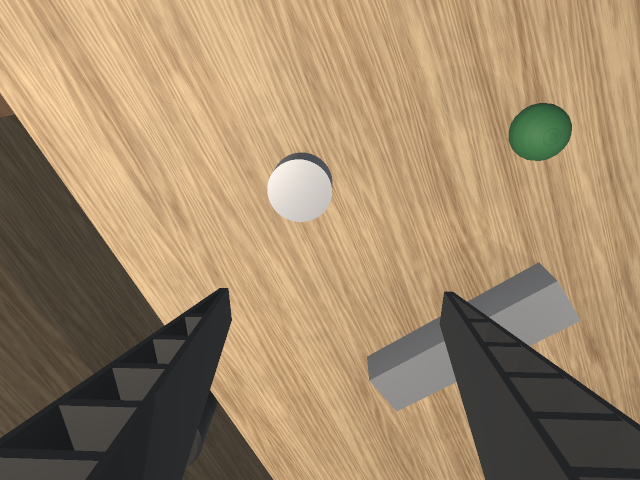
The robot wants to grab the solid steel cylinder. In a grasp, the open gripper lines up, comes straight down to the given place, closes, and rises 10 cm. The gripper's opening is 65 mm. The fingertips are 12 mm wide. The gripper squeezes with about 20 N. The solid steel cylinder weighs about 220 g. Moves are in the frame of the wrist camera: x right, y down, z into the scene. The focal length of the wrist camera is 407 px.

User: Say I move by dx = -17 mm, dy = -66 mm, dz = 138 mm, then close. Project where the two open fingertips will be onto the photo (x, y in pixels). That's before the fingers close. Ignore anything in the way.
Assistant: (250, 169) and (351, 170)

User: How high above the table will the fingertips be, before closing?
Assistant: 14 mm

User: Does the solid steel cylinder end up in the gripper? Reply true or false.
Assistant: true

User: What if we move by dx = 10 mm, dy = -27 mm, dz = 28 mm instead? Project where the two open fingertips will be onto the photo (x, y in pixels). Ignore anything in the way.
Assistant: (274, 221) and (447, 222)

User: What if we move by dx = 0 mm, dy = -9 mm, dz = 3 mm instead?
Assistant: (232, 274) and (438, 277)

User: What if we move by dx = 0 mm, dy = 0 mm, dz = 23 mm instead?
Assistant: (244, 294) and (422, 297)

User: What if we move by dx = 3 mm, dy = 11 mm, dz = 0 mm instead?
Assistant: (239, 341) and (450, 345)

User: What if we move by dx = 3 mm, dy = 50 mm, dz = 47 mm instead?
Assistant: (261, 403) and (415, 408)
